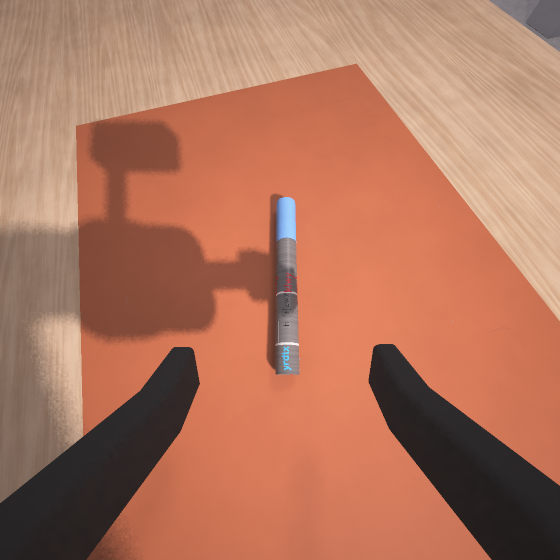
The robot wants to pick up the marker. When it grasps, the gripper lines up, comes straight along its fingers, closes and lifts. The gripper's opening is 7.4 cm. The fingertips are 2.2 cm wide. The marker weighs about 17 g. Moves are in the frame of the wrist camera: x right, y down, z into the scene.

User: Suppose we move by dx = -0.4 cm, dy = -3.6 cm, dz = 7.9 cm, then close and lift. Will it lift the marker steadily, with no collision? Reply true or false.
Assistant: true
